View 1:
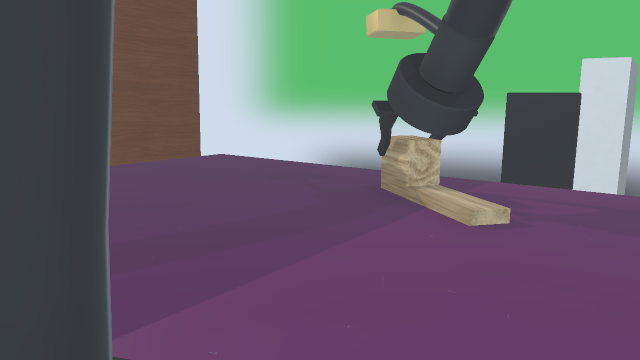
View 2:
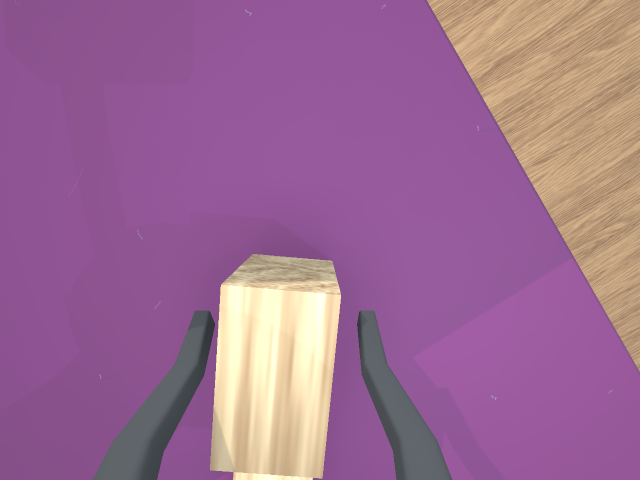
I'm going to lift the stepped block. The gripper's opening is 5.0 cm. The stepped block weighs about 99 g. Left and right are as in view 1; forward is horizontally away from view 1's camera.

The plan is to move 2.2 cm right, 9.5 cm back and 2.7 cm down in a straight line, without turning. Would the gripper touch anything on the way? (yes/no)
no
